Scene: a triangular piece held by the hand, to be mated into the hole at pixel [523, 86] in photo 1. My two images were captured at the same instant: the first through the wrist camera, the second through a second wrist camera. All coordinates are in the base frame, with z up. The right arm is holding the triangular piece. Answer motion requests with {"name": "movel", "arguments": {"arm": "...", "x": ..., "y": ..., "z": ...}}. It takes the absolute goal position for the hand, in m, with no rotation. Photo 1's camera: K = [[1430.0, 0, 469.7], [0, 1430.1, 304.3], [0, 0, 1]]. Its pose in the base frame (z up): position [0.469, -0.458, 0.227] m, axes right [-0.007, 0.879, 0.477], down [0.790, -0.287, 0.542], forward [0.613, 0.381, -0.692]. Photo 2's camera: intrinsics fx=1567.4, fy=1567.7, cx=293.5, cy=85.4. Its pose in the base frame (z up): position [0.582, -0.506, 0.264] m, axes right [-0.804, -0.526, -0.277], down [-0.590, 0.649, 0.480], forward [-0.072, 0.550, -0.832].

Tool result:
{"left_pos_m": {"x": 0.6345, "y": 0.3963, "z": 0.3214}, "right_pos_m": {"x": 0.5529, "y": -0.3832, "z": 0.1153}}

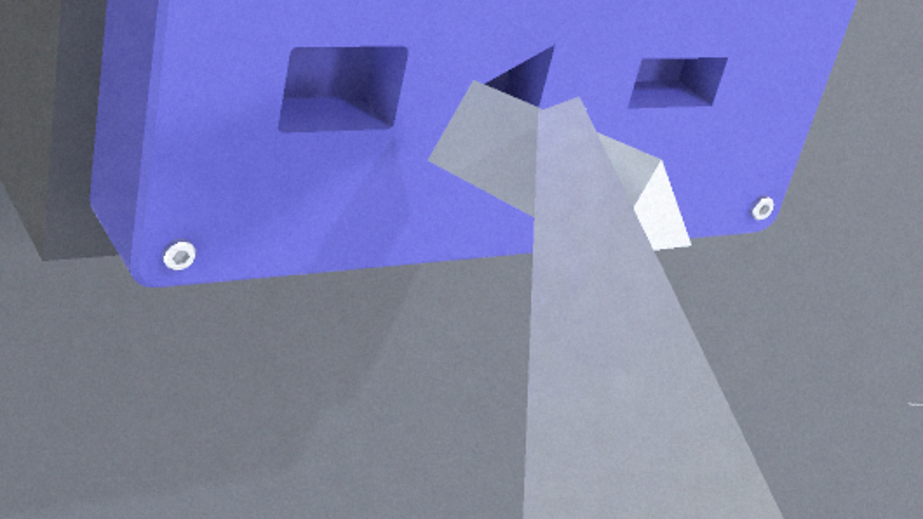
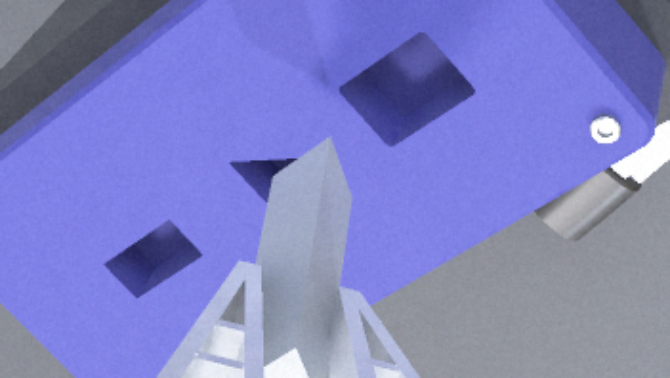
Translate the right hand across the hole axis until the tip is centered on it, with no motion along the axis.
{"name": "movel", "arguments": {"arm": "right", "x": 0.5555, "y": -0.3694, "z": 0.1153}}
